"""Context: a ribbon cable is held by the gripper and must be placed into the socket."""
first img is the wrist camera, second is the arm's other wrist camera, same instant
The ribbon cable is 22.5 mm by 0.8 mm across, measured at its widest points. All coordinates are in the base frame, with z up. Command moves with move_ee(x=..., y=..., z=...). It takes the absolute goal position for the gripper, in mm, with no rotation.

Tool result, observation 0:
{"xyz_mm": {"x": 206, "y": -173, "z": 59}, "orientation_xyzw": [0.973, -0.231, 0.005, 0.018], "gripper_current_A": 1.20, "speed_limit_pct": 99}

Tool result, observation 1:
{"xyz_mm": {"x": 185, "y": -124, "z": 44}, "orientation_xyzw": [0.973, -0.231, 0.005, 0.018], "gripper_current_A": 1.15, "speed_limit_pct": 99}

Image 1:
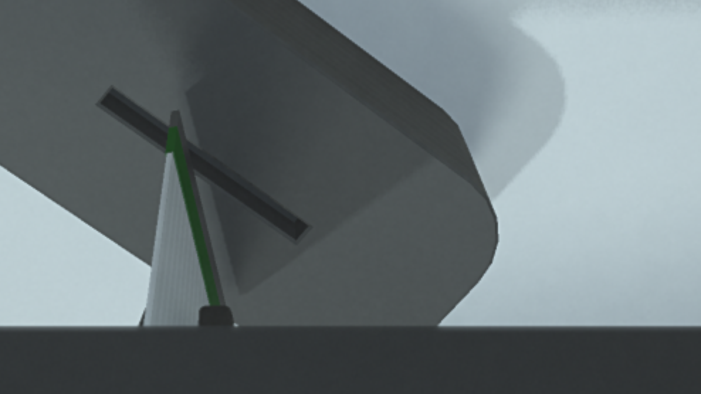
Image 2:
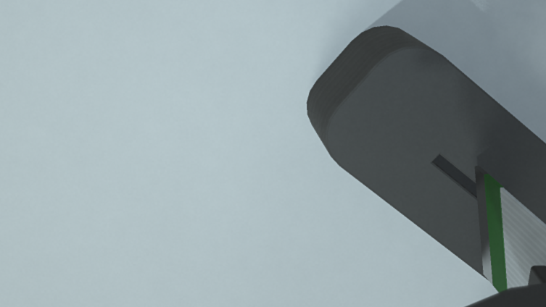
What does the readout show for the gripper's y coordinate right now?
-124

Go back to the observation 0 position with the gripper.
move_ee(x=206, y=-173, z=59)

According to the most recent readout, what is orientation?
[0.973, -0.231, 0.005, 0.018]

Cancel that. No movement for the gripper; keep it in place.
move_ee(x=185, y=-124, z=44)
